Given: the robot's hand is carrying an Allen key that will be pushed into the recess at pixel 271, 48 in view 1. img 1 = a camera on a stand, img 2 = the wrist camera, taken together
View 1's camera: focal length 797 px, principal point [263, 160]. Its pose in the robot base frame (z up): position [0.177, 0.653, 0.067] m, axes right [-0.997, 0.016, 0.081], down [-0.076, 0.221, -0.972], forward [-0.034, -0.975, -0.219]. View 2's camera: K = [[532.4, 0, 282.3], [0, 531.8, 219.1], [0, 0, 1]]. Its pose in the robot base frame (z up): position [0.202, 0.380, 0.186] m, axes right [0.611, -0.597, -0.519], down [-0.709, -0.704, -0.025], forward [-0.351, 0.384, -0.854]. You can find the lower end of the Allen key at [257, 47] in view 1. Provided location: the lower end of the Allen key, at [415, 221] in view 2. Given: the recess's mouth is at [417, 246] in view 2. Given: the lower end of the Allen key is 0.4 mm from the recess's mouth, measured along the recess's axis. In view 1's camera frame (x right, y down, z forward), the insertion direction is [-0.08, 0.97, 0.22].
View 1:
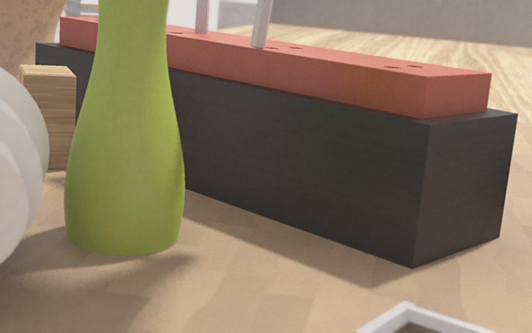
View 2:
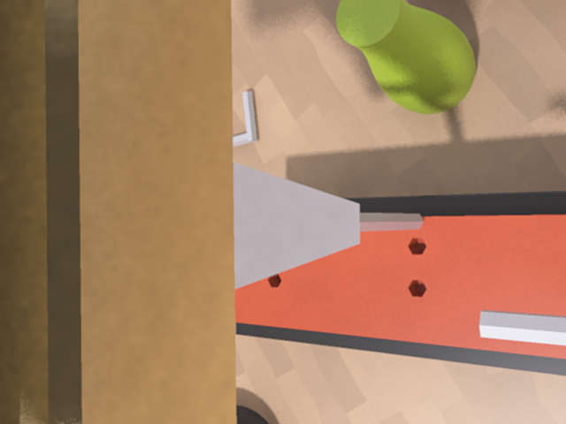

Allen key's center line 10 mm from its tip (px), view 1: [263, 13]
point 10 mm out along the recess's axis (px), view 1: [274, 14]
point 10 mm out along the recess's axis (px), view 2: [404, 247]
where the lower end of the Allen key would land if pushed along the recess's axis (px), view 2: [416, 221]
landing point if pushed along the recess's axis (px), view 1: [257, 48]
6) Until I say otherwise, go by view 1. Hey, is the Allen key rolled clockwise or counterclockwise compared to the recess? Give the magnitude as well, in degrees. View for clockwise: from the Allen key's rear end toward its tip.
0°
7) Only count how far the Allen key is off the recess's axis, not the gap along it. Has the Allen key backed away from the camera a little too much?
No
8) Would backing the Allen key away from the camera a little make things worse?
No
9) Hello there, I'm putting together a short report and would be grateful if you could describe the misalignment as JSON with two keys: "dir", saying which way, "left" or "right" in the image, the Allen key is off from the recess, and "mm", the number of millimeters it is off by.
{"dir": "left", "mm": 4.4}
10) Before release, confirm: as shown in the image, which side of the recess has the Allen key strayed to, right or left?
Left
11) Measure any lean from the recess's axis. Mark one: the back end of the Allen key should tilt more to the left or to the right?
left
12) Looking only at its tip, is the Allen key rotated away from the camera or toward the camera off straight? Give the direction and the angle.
Away from the camera, 3°
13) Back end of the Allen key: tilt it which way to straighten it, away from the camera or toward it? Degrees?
Away from the camera, 3°
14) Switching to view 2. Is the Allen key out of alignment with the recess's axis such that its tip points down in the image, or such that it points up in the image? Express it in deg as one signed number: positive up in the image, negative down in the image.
1
